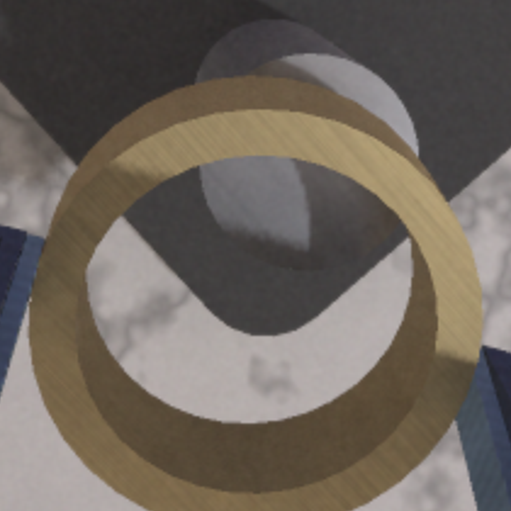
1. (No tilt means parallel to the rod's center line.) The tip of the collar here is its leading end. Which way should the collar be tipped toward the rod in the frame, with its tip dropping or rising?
dropping
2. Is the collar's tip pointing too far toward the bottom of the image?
No
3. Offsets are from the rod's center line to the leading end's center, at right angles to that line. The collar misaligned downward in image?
Yes
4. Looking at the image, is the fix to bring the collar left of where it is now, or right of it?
The fix is to bring it right.
